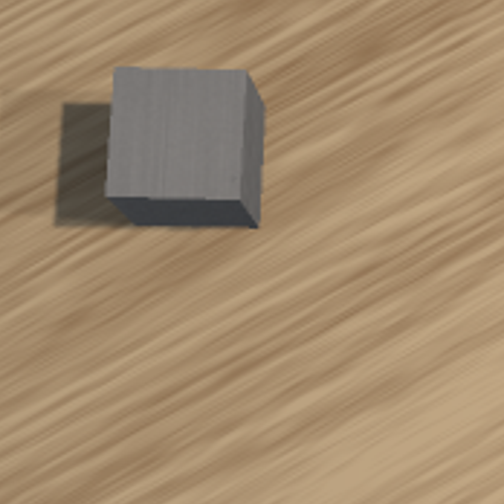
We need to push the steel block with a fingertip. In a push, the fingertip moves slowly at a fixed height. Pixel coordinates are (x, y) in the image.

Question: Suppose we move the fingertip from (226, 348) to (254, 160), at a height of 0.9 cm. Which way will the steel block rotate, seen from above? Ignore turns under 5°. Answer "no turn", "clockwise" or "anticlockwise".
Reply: anticlockwise
